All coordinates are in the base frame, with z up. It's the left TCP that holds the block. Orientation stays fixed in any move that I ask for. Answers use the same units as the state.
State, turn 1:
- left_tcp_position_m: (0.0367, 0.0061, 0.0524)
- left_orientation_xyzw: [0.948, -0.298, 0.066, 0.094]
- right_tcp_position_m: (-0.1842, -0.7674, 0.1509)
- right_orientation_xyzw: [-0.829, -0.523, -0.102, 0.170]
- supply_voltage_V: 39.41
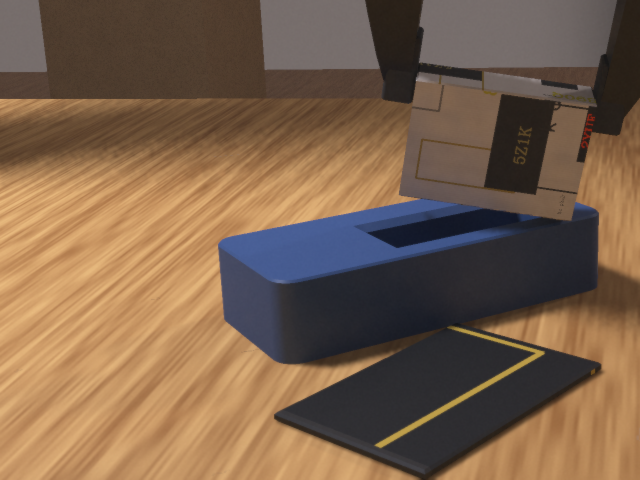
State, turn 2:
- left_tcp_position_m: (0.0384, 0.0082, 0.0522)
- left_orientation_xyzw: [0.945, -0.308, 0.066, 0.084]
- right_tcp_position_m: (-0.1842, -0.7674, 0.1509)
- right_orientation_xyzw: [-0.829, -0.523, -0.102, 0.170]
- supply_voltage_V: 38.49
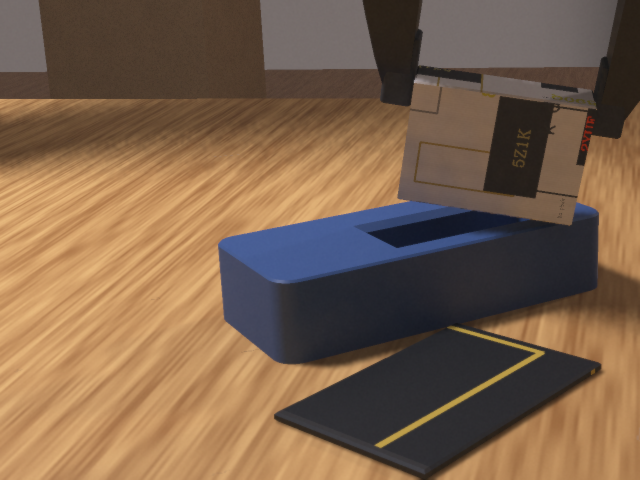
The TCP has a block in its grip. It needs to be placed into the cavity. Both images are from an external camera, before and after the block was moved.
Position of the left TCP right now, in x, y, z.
(0.0384, 0.0082, 0.0522)

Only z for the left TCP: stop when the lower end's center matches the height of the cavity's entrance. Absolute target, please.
(0.0384, 0.0082, 0.0465)

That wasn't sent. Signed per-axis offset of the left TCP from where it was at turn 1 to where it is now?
(0.0017, 0.0021, -0.0002)
